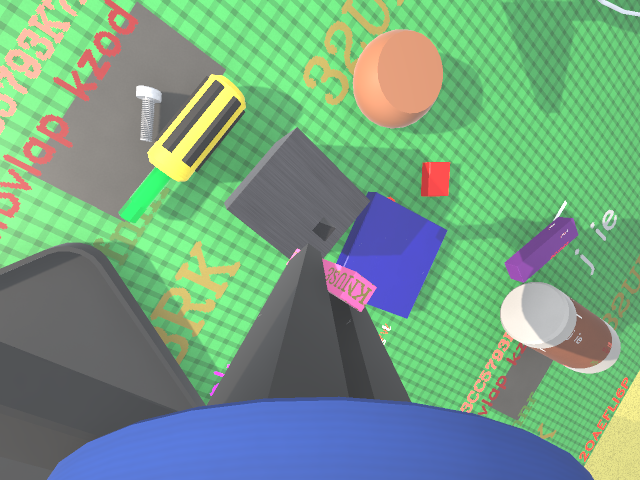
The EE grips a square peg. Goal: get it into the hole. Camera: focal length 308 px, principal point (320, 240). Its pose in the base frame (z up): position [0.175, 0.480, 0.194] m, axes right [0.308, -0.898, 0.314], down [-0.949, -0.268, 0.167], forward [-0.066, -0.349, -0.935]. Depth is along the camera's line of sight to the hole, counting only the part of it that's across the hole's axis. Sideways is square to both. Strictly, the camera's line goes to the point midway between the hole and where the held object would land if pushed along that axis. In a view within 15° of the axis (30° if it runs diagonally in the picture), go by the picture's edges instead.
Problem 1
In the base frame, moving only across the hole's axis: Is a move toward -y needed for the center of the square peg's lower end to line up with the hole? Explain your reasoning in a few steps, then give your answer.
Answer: Move toward the bottom of the picture ≈ -18.0 mm, along [-0.97, 0.25, 0.00]
Move further from the camera ≈ 9.9 mm, along [-0.25, -0.97, 0.00]
y: -18.0 × 0.25 + 9.9 × -0.97 = -14.1 mm
Answer: Yes
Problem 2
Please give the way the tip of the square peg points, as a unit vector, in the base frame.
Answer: [-0.09, 0.03, -1.00]
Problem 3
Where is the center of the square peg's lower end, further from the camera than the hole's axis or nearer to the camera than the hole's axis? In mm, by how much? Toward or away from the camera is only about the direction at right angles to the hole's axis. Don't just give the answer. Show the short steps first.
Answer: Tip at (298, 261), hole at (324, 229)
Gap along the axis ≈ 21.1 mm
Pushed straight in, it lands at (287, 251)
Its miss has a component of 19.7 px nearer to the camera
Scale that way ≈ 1.98 px/mm
Offset = 19.7 / 1.98 = 9.9 mm
Answer: Nearer, 9.9 mm
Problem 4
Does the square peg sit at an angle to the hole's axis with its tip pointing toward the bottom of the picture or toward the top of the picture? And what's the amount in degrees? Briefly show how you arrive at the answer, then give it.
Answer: Tip at (298, 261)
50 mm back along its center line: (358, 291)
If it were straight, that would be at (347, 306)
The difference has a component of 18.1 px toward the top of the picture
At about 3.89 px/mm, that's 18.1 / 3.89 = 4.7 mm
Its rear end leans asin(4.7 / 50) = 5° that way, so its tip points toward the bottom of the picture
Answer: Down, 5°
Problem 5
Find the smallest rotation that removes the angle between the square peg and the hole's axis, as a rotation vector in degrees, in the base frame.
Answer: [-2, -5, 0]
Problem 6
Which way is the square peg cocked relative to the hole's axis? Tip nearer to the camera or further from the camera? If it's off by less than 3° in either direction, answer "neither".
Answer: neither
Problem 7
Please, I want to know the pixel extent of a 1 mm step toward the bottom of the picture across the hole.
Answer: 2.1
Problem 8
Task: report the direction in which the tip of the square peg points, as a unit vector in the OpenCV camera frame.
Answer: [-0.37, -0.09, 0.92]
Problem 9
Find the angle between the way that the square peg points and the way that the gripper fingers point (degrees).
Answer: 35°
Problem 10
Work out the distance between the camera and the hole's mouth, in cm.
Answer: 14.9 cm
